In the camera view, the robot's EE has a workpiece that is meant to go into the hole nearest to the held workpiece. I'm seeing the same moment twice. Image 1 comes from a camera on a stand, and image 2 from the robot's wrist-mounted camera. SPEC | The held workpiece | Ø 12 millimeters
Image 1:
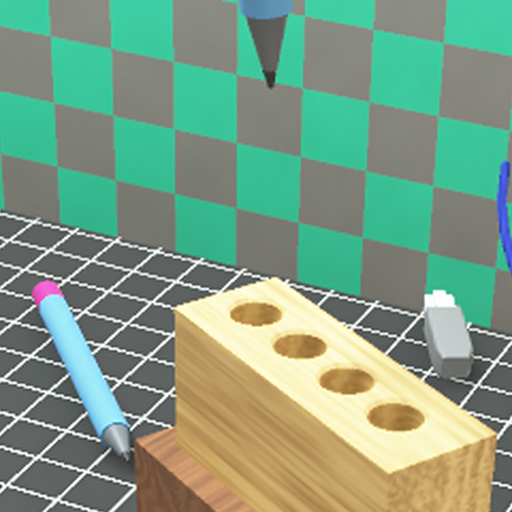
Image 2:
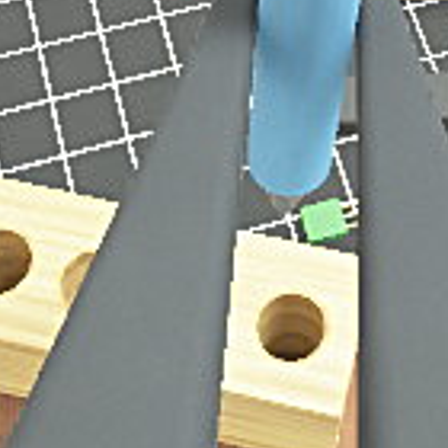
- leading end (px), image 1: (270, 87)
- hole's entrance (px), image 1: (256, 311)
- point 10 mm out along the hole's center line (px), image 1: (256, 275)
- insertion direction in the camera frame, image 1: [-0.02, 0.80, 0.60]
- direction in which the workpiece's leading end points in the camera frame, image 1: [0.05, 0.79, 0.61]
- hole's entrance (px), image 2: (291, 325)
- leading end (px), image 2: (282, 214)
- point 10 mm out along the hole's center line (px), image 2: (291, 308)
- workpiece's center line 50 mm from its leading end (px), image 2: (304, 38)
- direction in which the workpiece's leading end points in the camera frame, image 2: [-0.11, 0.60, 0.79]
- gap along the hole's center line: 58.0 mm
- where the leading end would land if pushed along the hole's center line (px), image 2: (279, 333)
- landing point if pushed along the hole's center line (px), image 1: (266, 312)
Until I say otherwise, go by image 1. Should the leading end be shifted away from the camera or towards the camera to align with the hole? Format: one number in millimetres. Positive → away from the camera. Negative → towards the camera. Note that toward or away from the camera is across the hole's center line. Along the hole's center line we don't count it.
0.3
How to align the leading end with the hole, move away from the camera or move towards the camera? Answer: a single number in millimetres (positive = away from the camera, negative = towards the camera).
0.3
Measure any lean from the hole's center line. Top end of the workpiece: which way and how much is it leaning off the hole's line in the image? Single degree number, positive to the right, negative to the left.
-4°
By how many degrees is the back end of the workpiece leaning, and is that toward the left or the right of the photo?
4°, toward the left.
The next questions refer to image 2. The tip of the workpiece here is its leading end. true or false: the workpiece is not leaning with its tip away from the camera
true
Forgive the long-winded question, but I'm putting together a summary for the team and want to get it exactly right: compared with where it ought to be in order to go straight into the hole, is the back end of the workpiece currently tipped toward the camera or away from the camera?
Away
